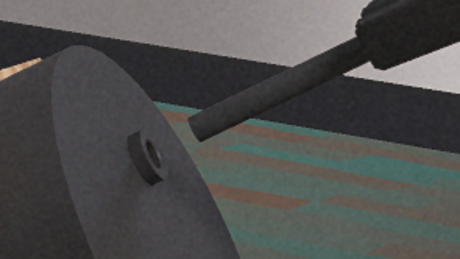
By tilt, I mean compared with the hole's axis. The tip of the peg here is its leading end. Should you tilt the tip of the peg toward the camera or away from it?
away

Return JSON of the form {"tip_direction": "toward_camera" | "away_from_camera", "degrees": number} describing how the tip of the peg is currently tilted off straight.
{"tip_direction": "toward_camera", "degrees": 3}

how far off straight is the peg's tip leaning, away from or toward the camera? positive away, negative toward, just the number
-3°

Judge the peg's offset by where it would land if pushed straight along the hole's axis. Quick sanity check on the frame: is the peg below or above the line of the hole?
Above

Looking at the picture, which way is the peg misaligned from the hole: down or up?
Up
